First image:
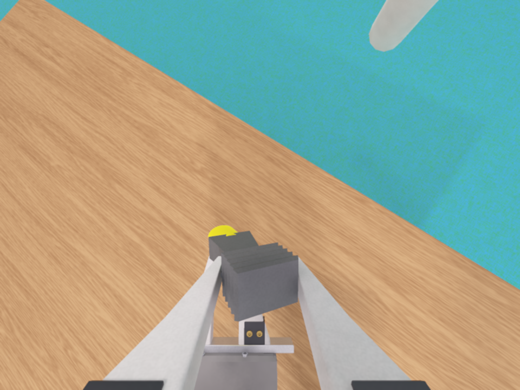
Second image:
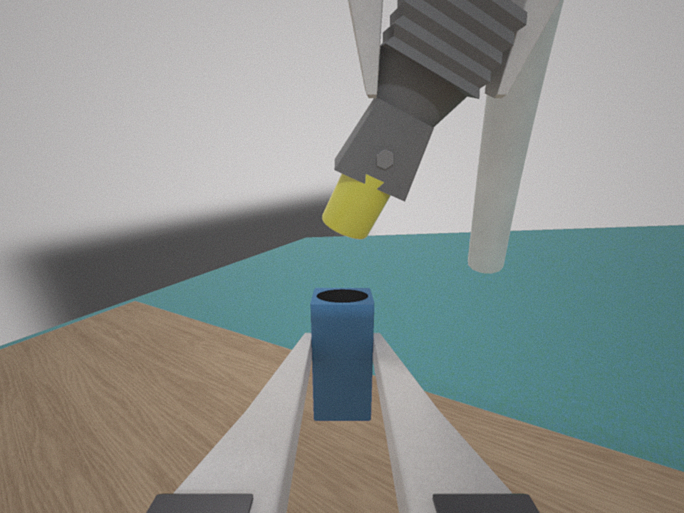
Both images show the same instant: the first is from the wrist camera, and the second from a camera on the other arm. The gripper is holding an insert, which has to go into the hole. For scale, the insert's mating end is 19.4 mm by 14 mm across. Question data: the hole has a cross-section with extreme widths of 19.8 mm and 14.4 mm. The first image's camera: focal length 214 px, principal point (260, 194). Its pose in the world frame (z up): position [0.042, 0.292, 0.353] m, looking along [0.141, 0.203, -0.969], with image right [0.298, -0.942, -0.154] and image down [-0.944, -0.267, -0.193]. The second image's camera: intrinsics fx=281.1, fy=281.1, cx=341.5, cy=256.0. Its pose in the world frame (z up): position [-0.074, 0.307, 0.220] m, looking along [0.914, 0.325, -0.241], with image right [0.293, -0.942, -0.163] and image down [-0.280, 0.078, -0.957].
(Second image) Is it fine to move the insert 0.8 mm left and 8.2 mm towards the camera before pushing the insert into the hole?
No. Tilt the insert's tail end 25° left and 20° away from the camera, pivoting on its leading end. Twist it 5° clockwise, as seen from its tail end. Then make that move, and guide it straight in.

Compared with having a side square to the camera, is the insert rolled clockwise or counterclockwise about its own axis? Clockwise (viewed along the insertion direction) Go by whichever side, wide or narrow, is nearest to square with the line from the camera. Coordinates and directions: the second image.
Counterclockwise

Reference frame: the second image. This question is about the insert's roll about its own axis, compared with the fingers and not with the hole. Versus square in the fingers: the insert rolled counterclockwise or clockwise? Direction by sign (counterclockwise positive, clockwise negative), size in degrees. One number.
1
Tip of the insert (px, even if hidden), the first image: (221, 234)
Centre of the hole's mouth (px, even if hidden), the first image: (225, 245)
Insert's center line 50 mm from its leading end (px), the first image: (247, 263)
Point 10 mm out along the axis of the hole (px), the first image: (223, 245)
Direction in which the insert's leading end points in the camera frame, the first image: [-0.42, -0.13, 0.90]
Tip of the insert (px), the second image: (344, 227)
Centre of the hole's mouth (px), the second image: (342, 295)
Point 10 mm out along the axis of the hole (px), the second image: (342, 270)
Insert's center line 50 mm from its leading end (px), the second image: (414, 91)
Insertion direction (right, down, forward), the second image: [0.00, 0.97, 0.23]
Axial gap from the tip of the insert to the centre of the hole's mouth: 24.9 mm
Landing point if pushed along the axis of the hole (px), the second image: (344, 288)
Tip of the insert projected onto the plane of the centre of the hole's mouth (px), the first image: (226, 235)

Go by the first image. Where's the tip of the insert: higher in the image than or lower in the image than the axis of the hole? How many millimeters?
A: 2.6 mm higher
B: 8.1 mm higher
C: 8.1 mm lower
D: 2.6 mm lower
B
